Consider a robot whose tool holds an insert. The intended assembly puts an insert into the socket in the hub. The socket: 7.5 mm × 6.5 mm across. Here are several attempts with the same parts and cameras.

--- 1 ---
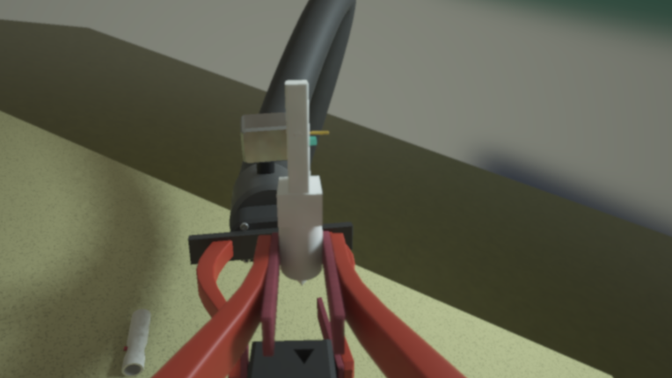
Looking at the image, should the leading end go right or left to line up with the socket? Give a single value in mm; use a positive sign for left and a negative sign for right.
0.0

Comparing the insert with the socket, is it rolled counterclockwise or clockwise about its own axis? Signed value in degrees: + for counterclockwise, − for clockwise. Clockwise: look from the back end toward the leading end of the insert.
0
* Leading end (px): (301, 279)
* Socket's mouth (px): (303, 353)
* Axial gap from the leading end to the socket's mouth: 29.8 mm

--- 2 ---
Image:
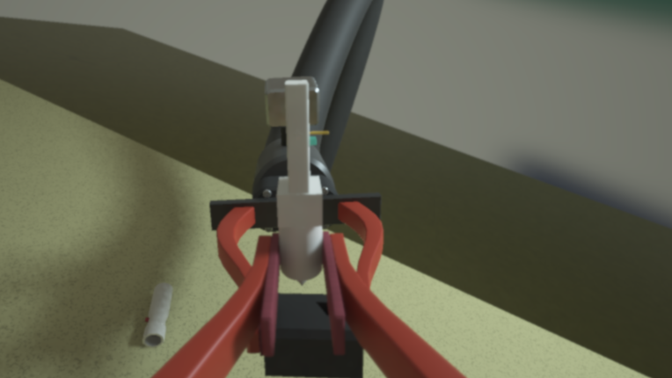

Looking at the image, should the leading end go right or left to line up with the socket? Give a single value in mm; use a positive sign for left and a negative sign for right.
-8.1

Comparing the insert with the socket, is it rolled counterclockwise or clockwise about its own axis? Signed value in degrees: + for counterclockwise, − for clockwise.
+4
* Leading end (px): (301, 279)
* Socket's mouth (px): (327, 306)
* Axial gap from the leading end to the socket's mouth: 7.3 mm

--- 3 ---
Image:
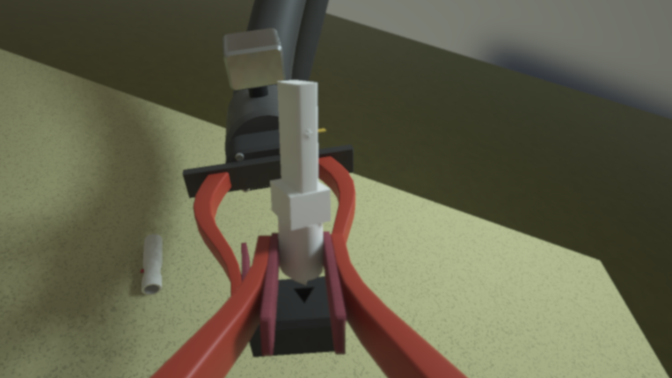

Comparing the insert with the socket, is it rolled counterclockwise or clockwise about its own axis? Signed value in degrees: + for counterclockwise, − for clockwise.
+25
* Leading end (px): (301, 279)
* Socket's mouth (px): (303, 292)
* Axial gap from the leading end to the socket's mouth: 9.8 mm

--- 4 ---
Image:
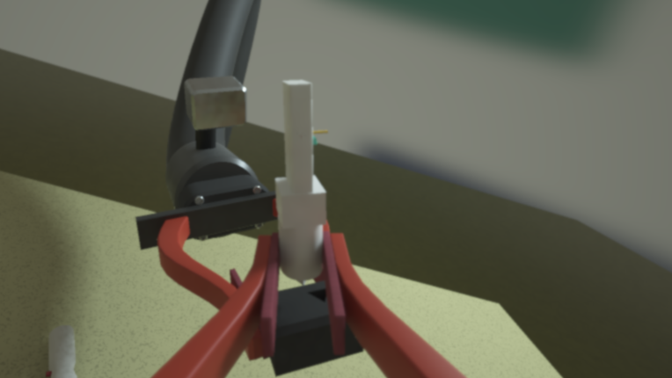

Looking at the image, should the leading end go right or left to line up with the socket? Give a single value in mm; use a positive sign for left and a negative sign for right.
-6.0

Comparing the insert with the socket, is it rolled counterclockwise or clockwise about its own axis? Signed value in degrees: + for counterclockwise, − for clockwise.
-8
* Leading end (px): (301, 279)
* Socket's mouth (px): (320, 293)
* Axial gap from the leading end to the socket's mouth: 6.7 mm

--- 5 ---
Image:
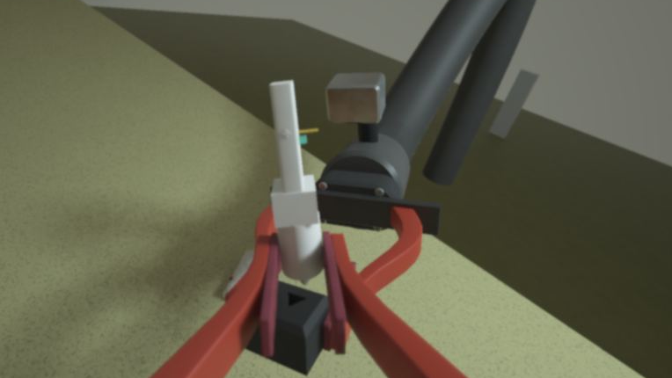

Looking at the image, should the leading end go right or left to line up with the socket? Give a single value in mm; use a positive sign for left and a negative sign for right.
+3.7

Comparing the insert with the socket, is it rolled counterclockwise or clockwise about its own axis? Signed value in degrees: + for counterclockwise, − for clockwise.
+29
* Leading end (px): (304, 279)
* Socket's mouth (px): (294, 298)
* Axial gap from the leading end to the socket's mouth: 8.1 mm

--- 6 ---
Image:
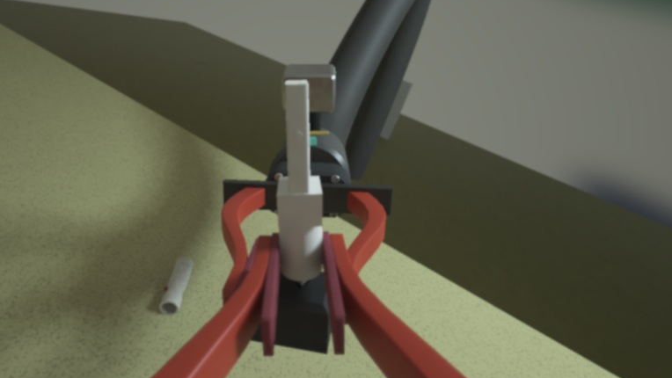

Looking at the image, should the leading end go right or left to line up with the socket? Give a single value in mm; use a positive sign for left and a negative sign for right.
0.0

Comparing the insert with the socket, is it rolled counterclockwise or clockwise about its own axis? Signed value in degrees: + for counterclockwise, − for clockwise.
+12
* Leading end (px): (301, 279)
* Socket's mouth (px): (301, 280)
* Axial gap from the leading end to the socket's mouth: 0.2 mm

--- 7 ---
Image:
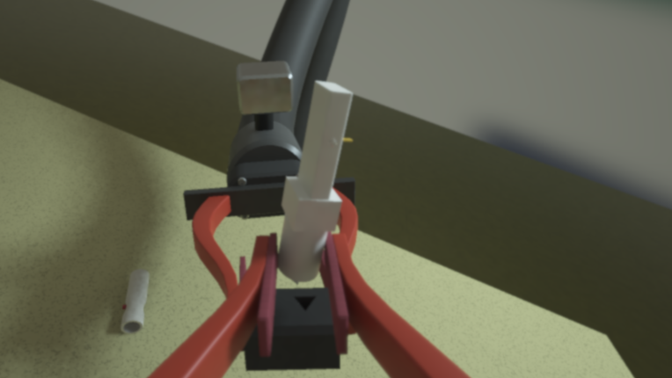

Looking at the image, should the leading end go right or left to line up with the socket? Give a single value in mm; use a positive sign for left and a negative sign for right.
-3.0

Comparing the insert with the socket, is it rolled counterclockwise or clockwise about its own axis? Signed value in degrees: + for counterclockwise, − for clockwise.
+15
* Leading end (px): (295, 278)
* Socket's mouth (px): (304, 301)
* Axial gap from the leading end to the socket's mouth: 7.3 mm
